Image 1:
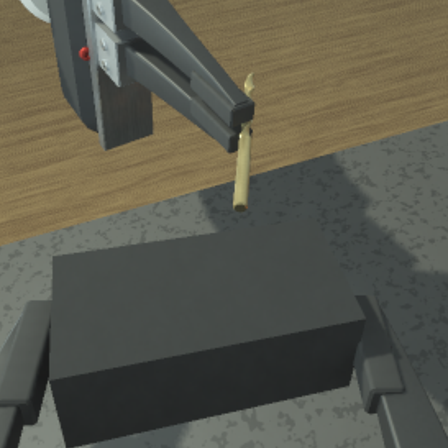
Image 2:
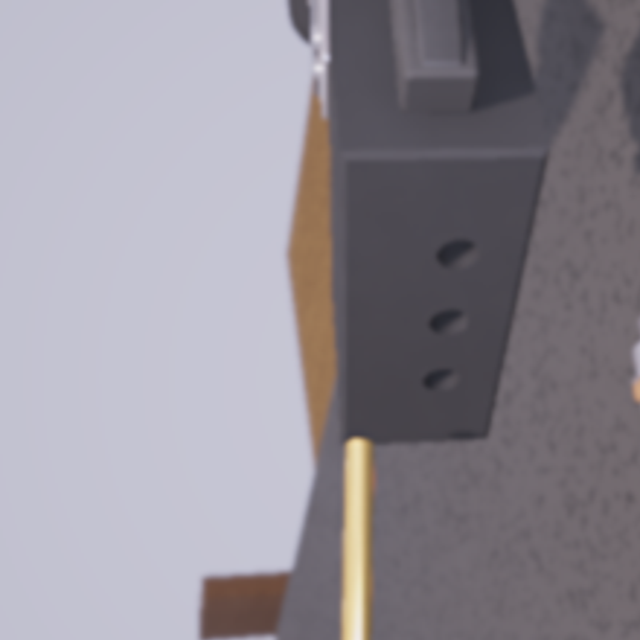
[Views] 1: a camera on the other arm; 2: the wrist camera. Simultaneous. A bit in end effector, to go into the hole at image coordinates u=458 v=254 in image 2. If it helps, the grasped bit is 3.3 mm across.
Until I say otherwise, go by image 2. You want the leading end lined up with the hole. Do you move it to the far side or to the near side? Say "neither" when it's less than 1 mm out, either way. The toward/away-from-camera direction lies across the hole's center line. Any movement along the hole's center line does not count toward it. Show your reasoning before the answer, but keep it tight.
Image 2: leading end at (360, 441), hole at (458, 254)
Image 1: leading end at (240, 208), hole at (133, 286)
Let g be the gap along the axis, d the offset away from image 2's camera, and s the offset to the right in image 2
s ≈ -13.5 mm
In image 2 it looks 20.5 mm out along the axis: 0.75 g + 0.66 d + 0.05 s = 20.5
In image 1 it looks 24.8 mm across the axis (right is positive): 0.99 d - 0.13 s = 24.8
Solving: g = 7.7 mm, d = 23.3 mm
Answer: Near side

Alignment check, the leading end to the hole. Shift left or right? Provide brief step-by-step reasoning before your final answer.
Leading end at (360, 441), hole at (458, 254)
Gap along the axis ≈ 7.9 mm
Pushed straight in, it lands at (356, 389)
Its miss has a component of 114.8 px left
Scale that way ≈ 8.51 px/mm
Offset = 114.8 / 8.51 = 13.5 mm
Answer: Right

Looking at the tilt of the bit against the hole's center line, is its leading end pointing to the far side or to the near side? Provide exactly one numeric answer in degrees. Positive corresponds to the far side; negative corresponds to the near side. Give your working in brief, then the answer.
If it were straight, the bit would be seen about 58° from end-on
It's seen about 75° from end-on
Its back end leans 75 - 58 = 17° to the far side, so its leading end points to the near side
Answer: -17

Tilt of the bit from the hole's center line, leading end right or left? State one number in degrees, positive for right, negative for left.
+6
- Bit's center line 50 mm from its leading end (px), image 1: (249, 85)
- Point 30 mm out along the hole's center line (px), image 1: (123, 195)
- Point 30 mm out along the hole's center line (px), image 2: (496, 499)
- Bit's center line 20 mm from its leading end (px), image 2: (357, 608)
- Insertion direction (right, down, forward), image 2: [-0.11, -0.81, 0.57]
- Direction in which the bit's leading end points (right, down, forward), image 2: [-0.01, -0.95, 0.32]
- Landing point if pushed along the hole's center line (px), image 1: (248, 232)

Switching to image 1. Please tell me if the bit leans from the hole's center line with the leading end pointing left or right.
Left

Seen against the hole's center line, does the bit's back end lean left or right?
Right
